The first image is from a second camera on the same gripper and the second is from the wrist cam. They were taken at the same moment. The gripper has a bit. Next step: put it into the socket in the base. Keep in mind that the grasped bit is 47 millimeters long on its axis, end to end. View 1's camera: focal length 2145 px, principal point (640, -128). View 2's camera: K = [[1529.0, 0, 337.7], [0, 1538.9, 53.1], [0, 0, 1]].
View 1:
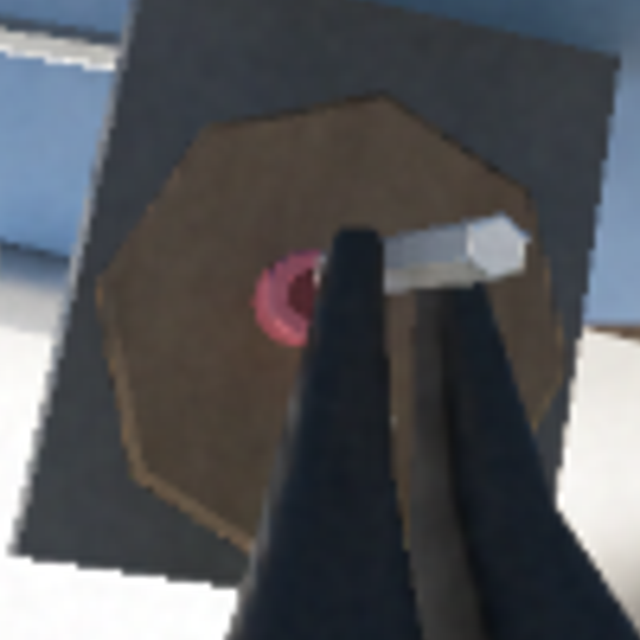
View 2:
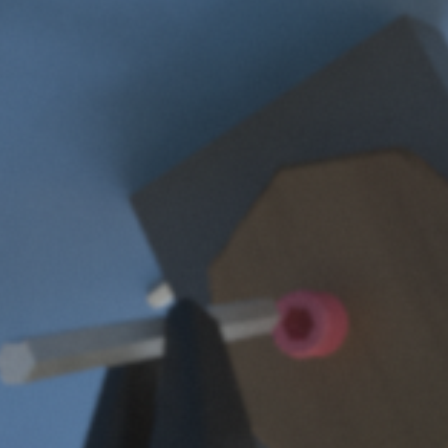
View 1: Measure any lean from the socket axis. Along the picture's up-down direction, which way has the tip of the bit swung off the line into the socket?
Upward

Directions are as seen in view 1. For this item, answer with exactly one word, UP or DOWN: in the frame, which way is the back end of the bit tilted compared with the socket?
DOWN

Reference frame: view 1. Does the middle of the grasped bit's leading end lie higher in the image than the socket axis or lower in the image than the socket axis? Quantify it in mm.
higher, 1.0 mm

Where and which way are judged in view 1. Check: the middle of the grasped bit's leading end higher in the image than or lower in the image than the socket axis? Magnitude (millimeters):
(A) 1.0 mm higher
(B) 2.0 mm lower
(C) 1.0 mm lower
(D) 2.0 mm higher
A

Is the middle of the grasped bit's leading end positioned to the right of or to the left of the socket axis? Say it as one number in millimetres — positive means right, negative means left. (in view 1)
0.4

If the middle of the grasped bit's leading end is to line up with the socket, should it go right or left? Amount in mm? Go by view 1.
left, 0.4 mm
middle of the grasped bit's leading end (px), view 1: (336, 271)
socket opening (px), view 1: (310, 294)
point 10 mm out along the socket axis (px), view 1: (336, 281)
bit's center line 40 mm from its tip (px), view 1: (466, 252)
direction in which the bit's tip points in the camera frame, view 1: [-0.32, 0.20, 0.93]
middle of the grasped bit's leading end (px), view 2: (264, 315)
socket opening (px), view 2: (298, 323)
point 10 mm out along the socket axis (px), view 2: (256, 325)
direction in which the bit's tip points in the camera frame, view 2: [0.36, 0.08, 0.93]
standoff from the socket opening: 7.6 mm
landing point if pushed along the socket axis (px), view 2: (295, 314)
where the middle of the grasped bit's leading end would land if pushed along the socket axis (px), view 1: (316, 281)

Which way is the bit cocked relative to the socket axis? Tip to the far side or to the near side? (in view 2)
far side

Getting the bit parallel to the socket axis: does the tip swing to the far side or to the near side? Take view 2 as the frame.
near side
